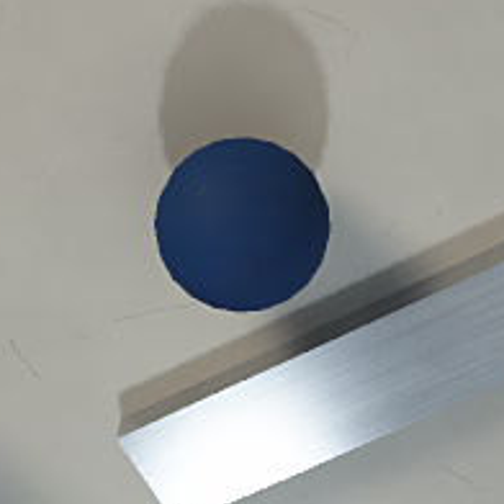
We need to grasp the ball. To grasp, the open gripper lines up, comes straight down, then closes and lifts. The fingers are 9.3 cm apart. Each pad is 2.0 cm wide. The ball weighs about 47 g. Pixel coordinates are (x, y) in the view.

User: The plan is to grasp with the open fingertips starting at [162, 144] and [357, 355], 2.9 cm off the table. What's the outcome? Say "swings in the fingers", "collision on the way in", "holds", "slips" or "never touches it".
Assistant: holds
